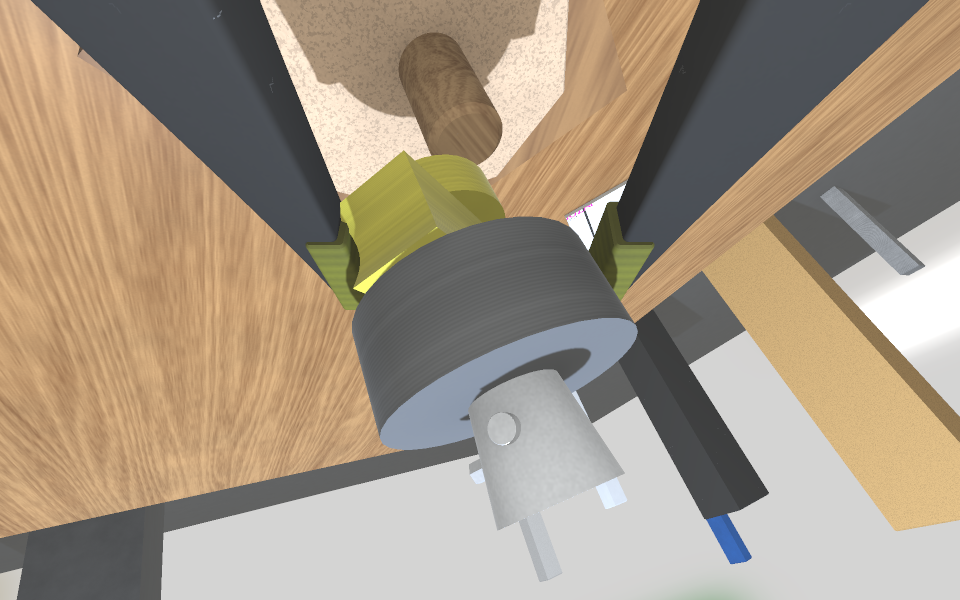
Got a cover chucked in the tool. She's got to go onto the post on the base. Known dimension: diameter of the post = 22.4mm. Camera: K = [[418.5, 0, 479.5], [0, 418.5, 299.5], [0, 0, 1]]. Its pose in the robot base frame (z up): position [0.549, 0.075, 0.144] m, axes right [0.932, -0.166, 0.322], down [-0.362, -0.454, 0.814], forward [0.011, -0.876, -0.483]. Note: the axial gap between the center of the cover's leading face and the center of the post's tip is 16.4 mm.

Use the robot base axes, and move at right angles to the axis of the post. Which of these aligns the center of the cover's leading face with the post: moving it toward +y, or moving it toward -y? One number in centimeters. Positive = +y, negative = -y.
0.04

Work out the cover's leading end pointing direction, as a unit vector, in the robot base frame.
[-0.04, 0.02, -1.00]

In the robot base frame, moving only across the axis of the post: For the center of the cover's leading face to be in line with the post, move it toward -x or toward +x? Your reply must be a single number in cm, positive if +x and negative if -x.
1.62

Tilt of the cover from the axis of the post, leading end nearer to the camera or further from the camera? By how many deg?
1° nearer

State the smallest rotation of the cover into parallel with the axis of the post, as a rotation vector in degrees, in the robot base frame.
[-1, -2, 0]

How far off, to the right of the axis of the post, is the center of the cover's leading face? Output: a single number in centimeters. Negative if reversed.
-1.62

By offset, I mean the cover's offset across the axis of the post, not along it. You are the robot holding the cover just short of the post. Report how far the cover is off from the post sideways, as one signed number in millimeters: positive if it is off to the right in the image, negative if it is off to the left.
-16.2 mm

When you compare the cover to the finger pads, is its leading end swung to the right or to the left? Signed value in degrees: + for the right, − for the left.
-21

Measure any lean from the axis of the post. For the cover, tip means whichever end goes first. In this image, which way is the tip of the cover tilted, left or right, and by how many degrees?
Left, 2 degrees
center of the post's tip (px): [468, 142]
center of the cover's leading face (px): [430, 204]
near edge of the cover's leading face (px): [407, 162]
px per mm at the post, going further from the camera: 2.8
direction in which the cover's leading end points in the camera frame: [-0.36, -0.81, 0.46]
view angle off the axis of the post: 42°
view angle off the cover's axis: 48°
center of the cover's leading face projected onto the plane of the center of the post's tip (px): [415, 164]
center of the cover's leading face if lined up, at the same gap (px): [487, 181]
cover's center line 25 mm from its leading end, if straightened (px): [458, 278]
